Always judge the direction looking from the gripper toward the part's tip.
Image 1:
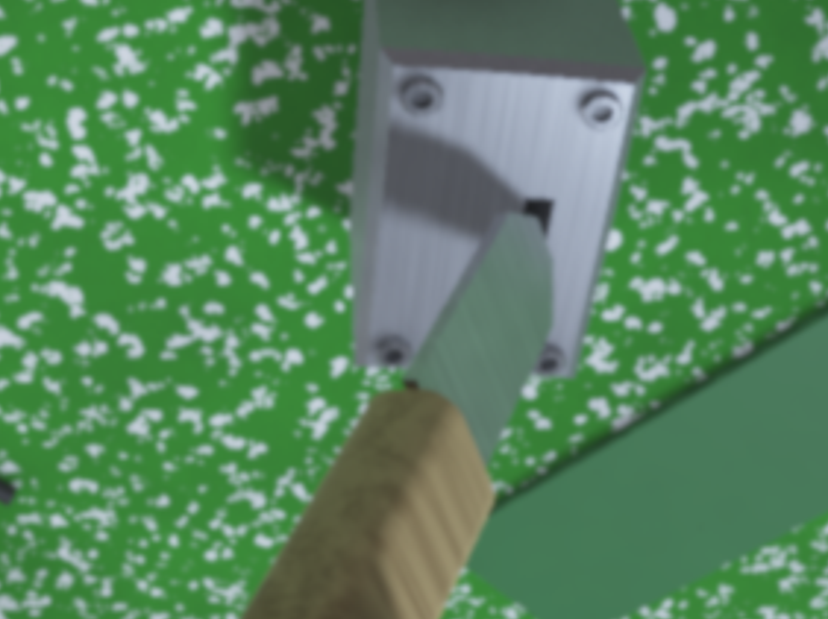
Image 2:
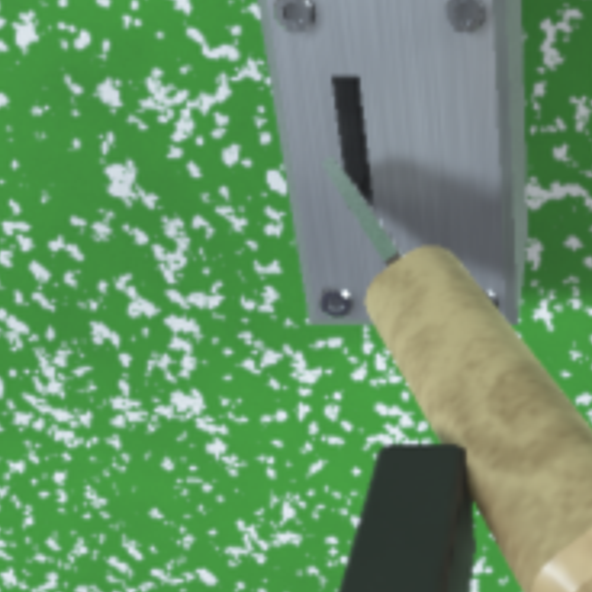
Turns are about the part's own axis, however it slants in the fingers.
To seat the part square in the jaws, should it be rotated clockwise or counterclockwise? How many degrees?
clockwise, 28°

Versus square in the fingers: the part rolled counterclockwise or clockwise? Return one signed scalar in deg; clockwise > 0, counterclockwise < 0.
-28
